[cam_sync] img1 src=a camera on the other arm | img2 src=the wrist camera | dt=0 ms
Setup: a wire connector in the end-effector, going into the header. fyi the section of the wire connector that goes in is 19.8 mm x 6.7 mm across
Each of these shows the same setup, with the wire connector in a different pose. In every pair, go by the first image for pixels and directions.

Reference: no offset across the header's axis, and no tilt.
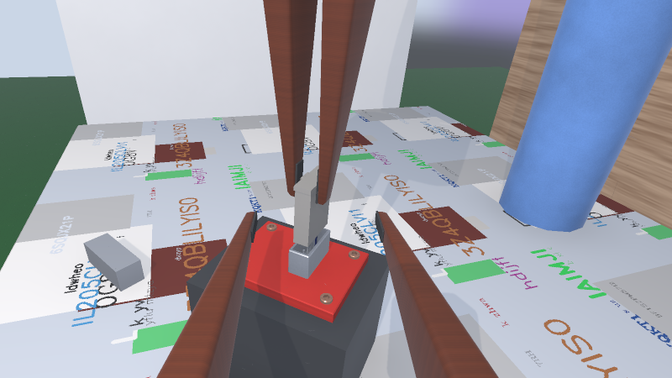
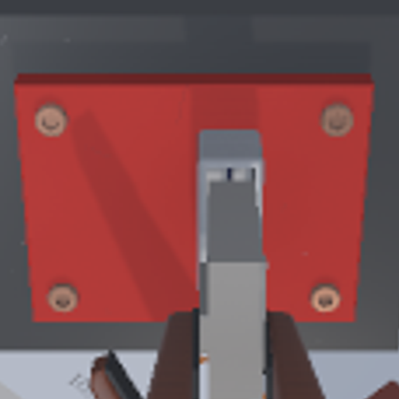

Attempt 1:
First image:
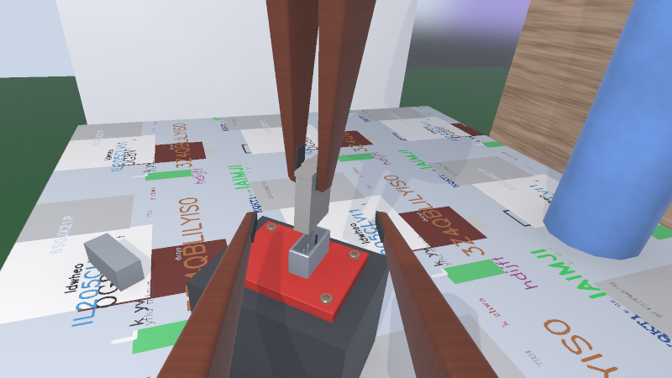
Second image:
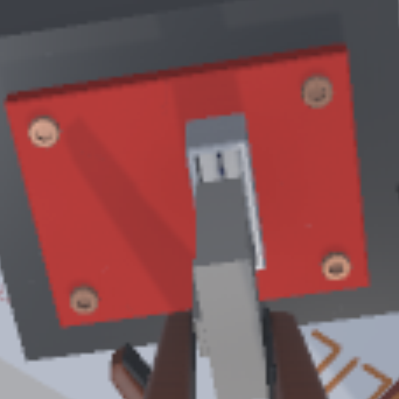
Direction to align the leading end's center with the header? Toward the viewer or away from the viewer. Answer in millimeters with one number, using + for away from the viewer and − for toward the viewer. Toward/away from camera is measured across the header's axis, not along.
0.0
